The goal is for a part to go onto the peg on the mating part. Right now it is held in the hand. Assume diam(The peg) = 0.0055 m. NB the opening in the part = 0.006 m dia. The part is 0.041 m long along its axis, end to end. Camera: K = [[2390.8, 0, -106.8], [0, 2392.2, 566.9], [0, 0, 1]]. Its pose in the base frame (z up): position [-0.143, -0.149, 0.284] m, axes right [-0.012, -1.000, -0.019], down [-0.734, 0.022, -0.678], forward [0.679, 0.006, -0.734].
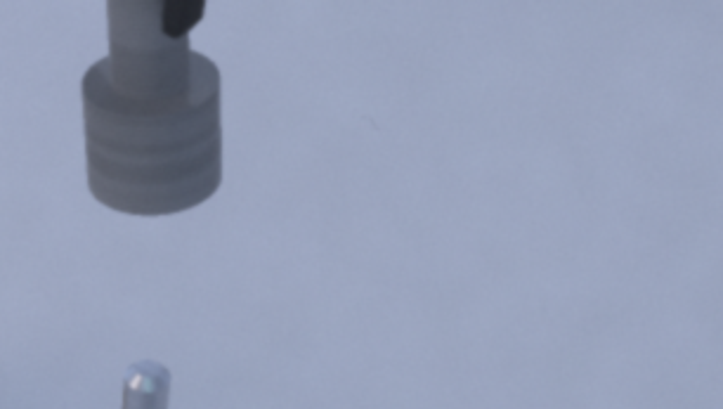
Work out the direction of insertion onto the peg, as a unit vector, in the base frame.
[0.00, 0.00, -1.00]
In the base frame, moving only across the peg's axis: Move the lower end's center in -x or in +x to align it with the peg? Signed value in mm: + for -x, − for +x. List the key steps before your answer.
Move right ≈ 0.9 mm, along [-0.14, -0.99, 0.00]
Move away from the camera ≈ -1.6 mm, along [0.99, -0.14, 0.00]
x: 0.9 × -0.14 + -1.6 × 0.99 = -1.7 mm
Final answer: 1.7
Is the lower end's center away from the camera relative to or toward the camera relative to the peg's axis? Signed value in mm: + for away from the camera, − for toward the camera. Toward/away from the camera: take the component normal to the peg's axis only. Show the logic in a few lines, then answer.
Lower end at [154, 180], peg at [148, 368]
Gap along the axis ≈ 26.6 mm
Pushed straight on, it lands at [141, 358]
Its miss has a component of 9.2 px away from the camera
Scale that way ≈ 5.7 px/mm
Offset = 9.2 / 5.7 = 1.6 mm
Final answer: 1.6
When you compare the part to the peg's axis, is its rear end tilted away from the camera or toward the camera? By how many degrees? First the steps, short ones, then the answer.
Lower end at [154, 180]
20 mm back along its center line: [147, 17]
If it were straight, that would be at [166, 27]
The difference has a component of 9.9 px away from the camera
At about 5.53 px/mm, that's 9.9 / 5.53 = 1.8 mm
Its rear end leans asin(1.8 / 20) = 5° that way, so its lower end points toward the camera
Final answer: away, 5 degrees
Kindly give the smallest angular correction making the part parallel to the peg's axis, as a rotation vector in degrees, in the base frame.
[5, -6, 0]
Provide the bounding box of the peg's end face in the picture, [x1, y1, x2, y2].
[135, 359, 161, 377]
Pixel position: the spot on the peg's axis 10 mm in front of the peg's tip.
[153, 304]
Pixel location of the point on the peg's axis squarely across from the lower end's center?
[162, 189]
